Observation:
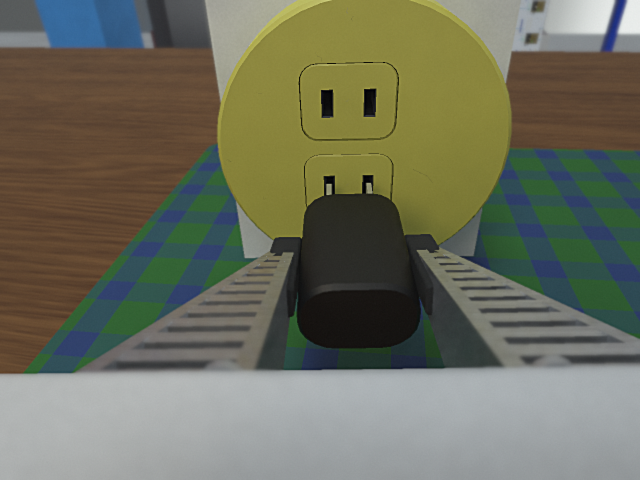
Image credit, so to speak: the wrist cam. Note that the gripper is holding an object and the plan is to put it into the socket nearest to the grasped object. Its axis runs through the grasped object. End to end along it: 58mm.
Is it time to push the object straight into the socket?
Yes. It's lined up and straight, so slide it straight in.
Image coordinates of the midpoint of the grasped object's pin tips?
[348, 191]
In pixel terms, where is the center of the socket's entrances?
[348, 186]
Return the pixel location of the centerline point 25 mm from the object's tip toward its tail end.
[352, 235]
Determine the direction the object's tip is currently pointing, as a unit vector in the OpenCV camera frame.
[0.01, -0.58, 0.82]
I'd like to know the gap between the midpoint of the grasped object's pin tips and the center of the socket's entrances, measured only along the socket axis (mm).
4.0
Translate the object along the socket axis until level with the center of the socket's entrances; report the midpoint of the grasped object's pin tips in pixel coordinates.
[348, 186]
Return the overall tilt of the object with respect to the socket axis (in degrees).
2
